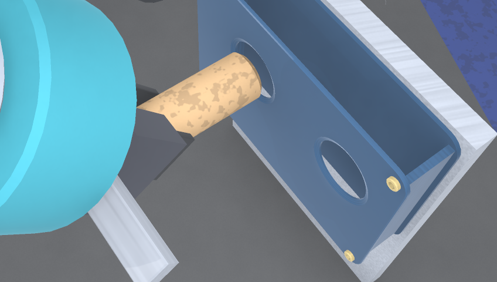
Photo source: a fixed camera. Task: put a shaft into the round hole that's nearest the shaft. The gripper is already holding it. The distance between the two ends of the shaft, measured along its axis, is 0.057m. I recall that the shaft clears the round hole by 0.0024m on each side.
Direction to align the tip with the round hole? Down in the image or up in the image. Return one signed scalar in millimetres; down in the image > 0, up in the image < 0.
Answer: 0

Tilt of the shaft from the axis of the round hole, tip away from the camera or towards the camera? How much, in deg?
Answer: 0°

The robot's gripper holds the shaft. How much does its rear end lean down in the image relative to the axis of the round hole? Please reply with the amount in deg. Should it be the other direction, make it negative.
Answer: 0

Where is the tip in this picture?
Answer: (248, 73)

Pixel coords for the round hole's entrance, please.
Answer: (252, 71)

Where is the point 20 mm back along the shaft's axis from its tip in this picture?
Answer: (206, 98)

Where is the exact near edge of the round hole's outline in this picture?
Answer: (263, 64)

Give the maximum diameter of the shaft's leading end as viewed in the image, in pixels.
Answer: 43

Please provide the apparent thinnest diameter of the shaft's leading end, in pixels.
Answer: 16

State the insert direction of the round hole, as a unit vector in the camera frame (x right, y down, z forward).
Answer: [0.80, -0.50, 0.32]

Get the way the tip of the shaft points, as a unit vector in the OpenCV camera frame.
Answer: [0.80, -0.50, 0.32]

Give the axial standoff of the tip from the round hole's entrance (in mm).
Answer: 2

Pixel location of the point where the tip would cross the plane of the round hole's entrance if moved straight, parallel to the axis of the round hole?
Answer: (252, 71)

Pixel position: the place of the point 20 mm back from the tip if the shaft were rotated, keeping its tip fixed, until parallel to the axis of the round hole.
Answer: (206, 98)

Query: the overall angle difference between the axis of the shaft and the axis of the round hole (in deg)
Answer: 0
